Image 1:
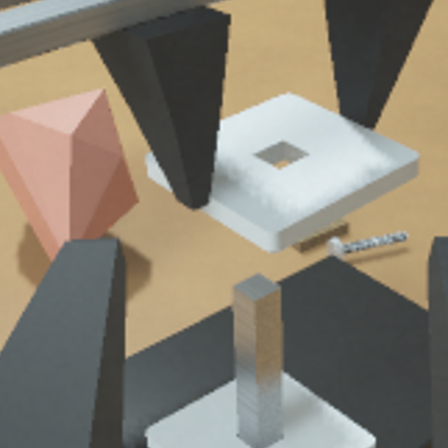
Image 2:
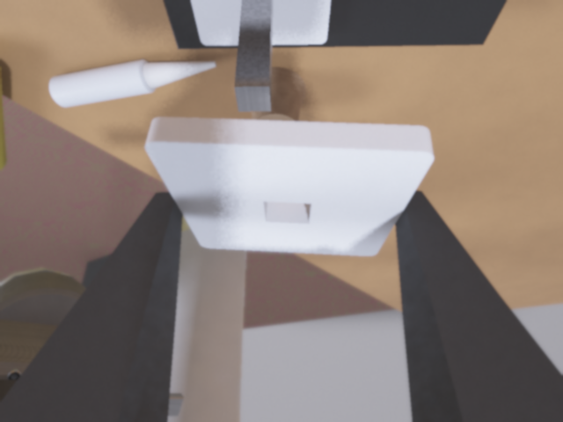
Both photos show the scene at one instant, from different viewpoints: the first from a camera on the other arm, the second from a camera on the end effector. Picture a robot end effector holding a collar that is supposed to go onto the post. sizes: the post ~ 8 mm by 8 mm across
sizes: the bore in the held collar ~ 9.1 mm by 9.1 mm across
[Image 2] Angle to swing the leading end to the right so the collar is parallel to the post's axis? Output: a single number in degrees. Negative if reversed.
-3
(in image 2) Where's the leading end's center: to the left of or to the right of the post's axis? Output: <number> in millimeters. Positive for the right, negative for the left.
8.3
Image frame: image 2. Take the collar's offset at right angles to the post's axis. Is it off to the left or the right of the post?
right
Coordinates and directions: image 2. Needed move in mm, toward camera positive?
-1.0 mm
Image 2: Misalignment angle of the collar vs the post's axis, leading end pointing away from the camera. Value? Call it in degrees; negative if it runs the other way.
-1
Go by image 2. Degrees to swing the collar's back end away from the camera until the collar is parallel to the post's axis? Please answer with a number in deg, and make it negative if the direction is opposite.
-1
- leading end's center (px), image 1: (282, 174)
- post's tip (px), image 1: (256, 286)
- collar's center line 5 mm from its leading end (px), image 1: (281, 154)
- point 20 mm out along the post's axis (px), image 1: (255, 210)
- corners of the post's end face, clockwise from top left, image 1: (232, 285), (258, 272), (281, 287), (254, 301)
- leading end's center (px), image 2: (288, 191)
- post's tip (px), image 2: (253, 99)
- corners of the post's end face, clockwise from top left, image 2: (234, 86), (269, 86), (270, 111), (238, 111)
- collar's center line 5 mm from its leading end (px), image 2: (287, 213)
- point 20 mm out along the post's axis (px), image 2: (249, 169)
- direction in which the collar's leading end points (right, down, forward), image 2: [0.06, -0.89, 0.45]
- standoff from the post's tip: 25.8 mm
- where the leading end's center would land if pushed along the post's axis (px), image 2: (288, 97)
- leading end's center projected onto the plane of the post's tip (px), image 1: (282, 272)
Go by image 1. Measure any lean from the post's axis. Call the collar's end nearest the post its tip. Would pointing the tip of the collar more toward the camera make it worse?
No
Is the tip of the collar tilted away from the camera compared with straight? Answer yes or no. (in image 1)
yes
